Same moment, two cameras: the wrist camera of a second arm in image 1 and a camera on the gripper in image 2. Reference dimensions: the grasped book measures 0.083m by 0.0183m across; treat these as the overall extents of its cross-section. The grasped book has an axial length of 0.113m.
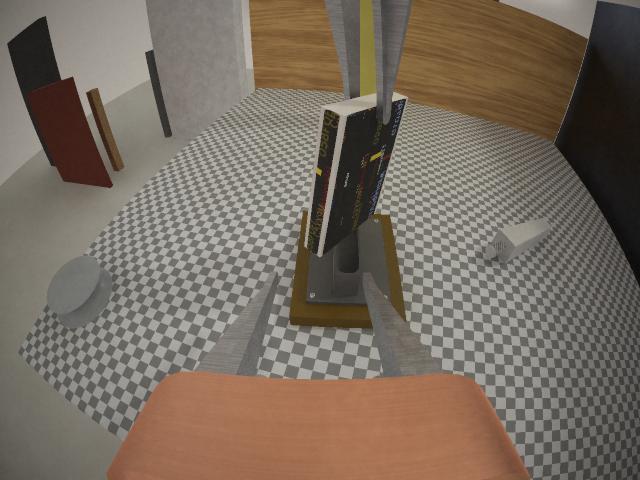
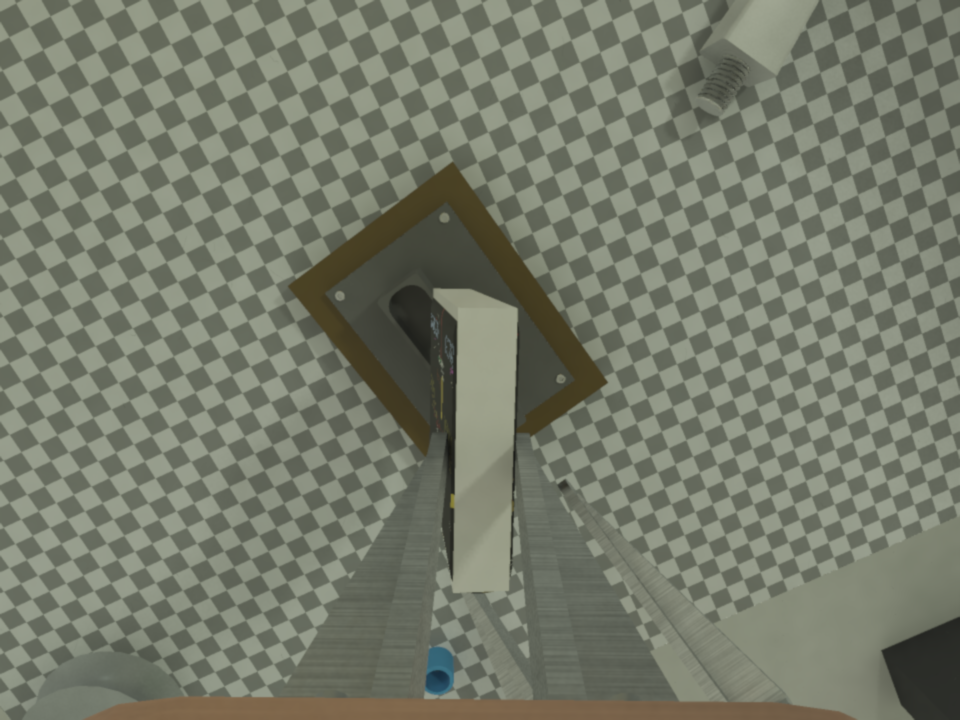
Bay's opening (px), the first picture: (347, 236)
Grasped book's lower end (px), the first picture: (343, 227)
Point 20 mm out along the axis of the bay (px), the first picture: (349, 219)
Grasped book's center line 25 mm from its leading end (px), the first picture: (348, 204)
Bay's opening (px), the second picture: (453, 363)
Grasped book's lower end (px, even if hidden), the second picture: (450, 382)
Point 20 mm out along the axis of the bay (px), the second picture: (454, 373)
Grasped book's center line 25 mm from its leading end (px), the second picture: (455, 393)
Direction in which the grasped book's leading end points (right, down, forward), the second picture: [-0.13, -0.15, 0.98]
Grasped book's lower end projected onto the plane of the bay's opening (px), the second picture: (450, 374)
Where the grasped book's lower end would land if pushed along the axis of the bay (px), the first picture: (342, 238)
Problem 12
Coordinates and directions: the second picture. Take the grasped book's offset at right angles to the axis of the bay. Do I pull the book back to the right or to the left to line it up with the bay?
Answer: right
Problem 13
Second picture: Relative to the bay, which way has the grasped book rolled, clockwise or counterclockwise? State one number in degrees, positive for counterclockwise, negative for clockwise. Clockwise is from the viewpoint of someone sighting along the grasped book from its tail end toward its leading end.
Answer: -38
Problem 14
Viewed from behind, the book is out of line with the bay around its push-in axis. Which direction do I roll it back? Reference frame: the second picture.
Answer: Counterclockwise
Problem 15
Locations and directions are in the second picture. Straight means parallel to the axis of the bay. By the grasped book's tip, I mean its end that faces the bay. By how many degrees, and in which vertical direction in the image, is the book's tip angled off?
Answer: 5° down
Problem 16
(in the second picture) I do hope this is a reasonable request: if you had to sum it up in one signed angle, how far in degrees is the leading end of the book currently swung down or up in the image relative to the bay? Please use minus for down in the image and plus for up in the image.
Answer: -5°
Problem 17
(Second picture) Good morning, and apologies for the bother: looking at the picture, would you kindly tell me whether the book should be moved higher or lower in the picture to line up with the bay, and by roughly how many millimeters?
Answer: Higher, by 5.6 mm
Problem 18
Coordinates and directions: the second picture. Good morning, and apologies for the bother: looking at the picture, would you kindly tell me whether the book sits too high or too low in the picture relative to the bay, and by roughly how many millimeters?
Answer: Too low, by 5.6 mm
